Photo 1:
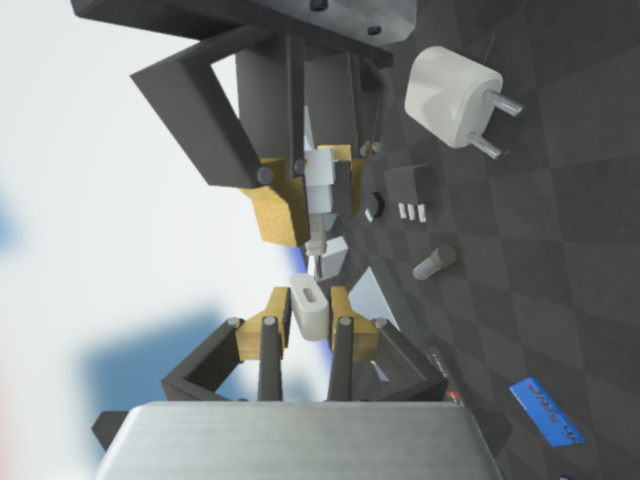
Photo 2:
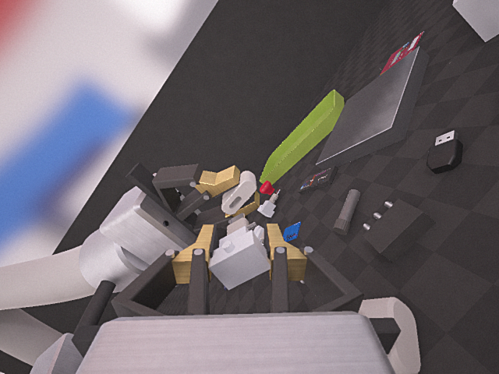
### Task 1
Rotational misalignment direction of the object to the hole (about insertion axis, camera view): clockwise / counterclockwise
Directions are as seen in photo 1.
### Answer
clockwise

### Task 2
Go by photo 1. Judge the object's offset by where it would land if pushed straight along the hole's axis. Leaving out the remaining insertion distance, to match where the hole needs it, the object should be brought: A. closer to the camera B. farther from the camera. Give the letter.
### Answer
B

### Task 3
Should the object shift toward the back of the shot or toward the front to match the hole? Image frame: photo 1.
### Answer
Toward the back

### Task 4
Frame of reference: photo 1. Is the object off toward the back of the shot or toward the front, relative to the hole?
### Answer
Toward the front

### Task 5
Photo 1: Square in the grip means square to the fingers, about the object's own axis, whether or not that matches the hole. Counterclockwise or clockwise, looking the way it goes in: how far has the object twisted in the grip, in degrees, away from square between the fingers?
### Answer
counterclockwise, 30 degrees

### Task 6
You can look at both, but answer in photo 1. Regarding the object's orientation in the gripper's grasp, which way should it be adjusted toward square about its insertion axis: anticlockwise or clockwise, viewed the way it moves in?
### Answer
Clockwise

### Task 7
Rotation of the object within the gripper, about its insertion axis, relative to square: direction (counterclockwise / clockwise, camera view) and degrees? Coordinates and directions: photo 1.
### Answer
counterclockwise, 30°

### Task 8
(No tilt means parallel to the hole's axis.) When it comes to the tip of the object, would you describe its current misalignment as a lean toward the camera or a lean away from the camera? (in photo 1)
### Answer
Toward

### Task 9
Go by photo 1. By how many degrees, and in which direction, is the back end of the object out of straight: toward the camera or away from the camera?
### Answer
5°, away from the camera

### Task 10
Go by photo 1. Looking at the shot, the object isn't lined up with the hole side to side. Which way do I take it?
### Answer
Left

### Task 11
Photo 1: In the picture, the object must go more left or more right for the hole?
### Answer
More left

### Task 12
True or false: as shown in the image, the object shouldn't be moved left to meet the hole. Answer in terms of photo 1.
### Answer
False

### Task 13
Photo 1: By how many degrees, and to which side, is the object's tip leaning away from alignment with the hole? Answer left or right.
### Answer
4 degrees, right

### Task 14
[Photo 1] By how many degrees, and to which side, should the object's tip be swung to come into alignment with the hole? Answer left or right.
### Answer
4 degrees, left
